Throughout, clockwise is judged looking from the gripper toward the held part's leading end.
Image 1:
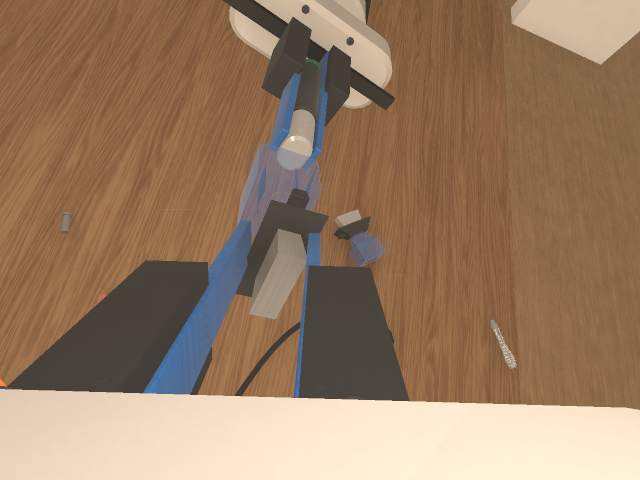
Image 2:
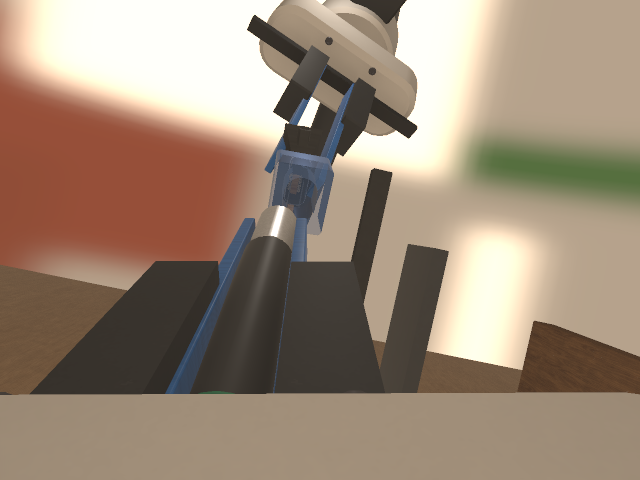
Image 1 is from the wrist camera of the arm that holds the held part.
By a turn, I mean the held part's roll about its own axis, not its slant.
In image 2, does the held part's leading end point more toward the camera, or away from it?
Toward
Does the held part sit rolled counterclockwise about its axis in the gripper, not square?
No
